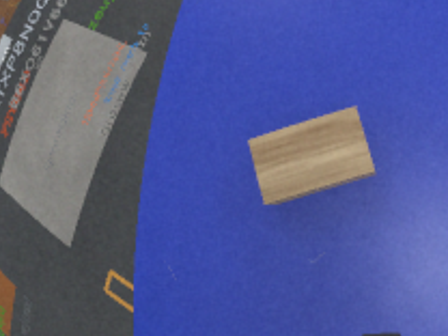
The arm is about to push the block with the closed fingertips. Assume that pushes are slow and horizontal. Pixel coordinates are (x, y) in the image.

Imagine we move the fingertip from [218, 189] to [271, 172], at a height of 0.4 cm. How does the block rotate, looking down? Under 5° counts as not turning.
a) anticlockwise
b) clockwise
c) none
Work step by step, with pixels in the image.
In the image, it goes mostly right.
The center of mass is at [313, 157].
The push's line passes through the center of mass.
Pushing right, through the center of mass, slides it with almost no turn.
Answer: c
